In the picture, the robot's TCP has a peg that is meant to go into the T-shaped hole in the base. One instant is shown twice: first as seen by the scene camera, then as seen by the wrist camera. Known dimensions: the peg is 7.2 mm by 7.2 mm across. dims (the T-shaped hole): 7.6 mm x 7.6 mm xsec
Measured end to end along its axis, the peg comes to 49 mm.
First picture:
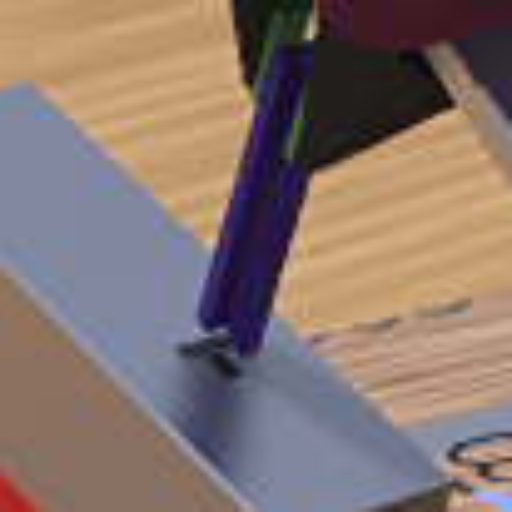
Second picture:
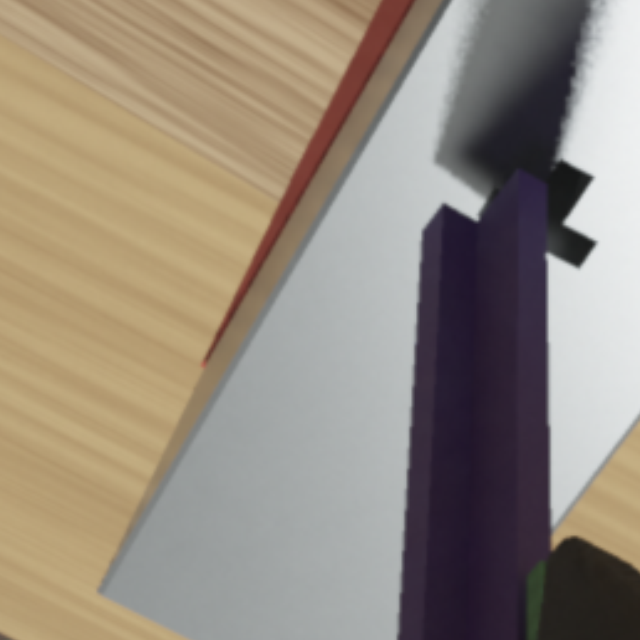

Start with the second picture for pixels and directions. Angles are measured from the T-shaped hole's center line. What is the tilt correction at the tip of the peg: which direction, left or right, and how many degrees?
Right, 11°

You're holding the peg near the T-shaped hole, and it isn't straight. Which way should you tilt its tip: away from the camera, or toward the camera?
toward

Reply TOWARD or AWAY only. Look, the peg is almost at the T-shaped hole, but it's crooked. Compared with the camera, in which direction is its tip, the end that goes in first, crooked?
AWAY

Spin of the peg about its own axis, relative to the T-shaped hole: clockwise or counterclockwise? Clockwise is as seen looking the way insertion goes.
clockwise

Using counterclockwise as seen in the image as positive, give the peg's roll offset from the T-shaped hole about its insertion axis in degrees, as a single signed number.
-7
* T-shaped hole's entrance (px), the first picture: (216, 358)
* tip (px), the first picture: (235, 334)
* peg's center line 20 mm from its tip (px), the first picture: (267, 228)
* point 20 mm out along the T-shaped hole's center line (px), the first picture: (246, 221)
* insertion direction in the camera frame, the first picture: [-0.15, 0.85, 0.51]
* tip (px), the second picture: (500, 213)
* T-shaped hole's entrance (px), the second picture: (552, 205)
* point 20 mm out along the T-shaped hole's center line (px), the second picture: (476, 420)
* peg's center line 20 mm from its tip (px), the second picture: (498, 400)
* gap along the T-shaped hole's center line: 2.2 mm
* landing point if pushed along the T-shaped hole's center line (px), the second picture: (509, 191)
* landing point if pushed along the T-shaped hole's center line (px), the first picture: (232, 349)

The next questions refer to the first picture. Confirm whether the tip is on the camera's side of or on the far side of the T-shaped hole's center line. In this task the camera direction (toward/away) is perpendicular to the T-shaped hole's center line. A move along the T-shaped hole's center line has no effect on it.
far side
